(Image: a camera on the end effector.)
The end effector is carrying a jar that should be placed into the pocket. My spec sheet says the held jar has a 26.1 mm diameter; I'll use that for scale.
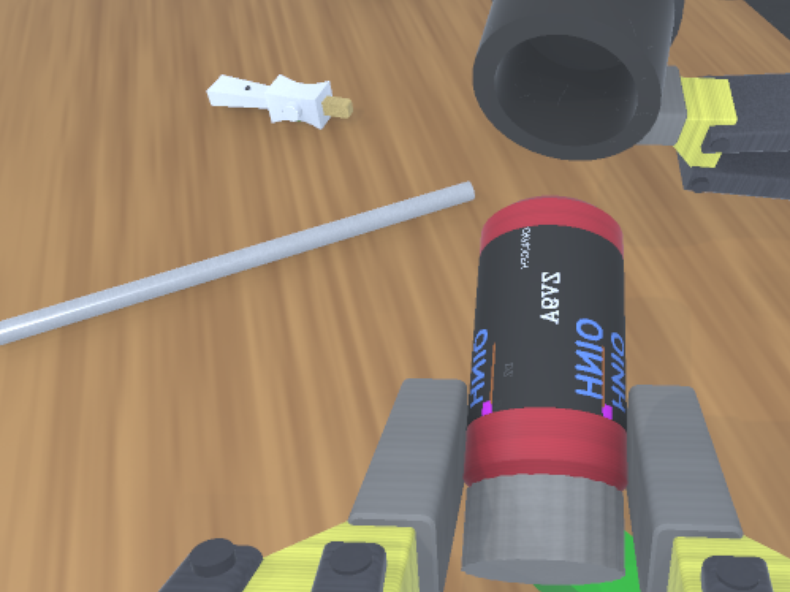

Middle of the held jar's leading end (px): (552, 231)
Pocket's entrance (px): (565, 95)
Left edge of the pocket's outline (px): (494, 78)
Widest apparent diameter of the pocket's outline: 144 px
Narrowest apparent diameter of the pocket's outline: 109 px
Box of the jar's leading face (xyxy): [492, 195, 611, 263]
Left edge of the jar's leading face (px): (492, 226)
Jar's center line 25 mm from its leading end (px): (548, 354)
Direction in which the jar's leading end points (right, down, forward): [0.04, -0.91, 0.41]
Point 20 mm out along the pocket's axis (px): (546, 176)
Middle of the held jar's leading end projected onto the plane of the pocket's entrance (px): (575, 123)
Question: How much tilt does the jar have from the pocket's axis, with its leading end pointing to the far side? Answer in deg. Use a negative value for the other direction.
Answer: -1
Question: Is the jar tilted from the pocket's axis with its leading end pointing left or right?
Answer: Left
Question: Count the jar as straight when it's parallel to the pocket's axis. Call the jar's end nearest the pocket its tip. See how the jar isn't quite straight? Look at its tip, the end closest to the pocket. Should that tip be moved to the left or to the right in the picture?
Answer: Right
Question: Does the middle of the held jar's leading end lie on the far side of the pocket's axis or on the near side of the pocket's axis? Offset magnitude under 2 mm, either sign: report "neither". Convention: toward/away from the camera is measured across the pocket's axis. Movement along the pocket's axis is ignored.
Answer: Far side
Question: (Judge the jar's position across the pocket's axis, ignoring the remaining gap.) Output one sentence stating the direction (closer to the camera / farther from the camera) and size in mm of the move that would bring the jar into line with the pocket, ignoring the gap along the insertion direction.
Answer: Move it 6.9 mm closer to the camera.
